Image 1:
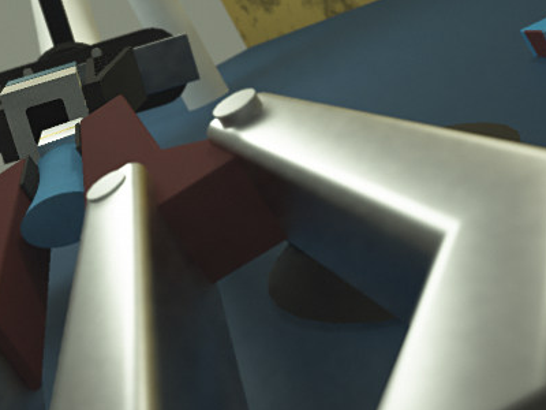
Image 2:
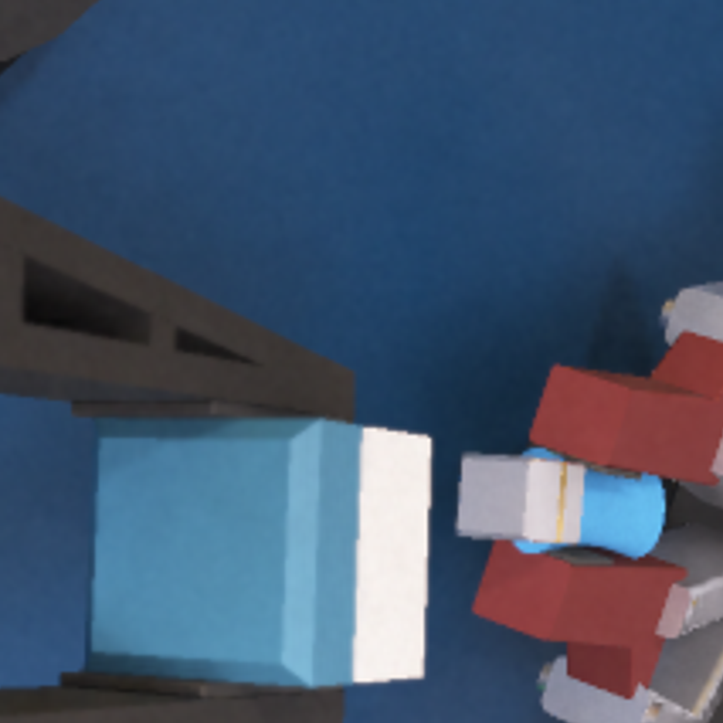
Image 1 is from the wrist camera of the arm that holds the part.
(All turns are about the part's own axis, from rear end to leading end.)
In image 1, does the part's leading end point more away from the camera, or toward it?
away
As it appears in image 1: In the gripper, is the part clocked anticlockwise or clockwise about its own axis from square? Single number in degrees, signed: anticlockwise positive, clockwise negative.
-14
